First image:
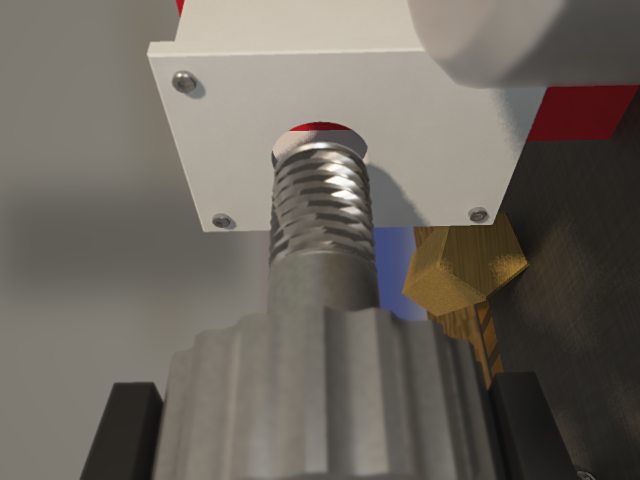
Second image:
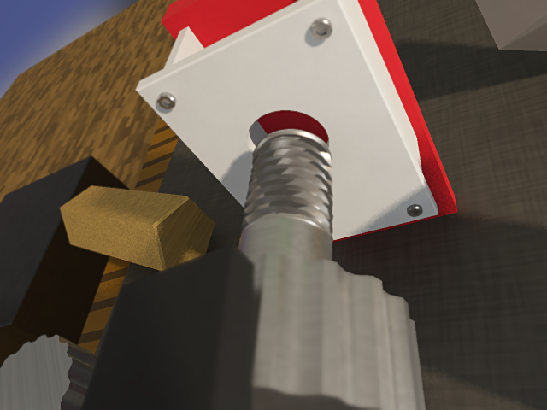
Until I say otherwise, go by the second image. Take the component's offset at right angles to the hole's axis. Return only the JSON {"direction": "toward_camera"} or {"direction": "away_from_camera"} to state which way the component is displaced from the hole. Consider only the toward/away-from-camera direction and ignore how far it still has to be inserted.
{"direction": "toward_camera"}

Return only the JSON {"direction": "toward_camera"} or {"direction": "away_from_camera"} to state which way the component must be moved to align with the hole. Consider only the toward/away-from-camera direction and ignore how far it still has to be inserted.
{"direction": "away_from_camera"}

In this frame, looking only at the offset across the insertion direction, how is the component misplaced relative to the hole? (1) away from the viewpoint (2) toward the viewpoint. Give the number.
2

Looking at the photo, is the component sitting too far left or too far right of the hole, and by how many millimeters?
Too far right, 1.6 mm

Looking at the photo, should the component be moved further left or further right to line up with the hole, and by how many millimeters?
Further left, 1.6 mm

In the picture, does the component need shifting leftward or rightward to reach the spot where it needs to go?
It needs shifting leftward.
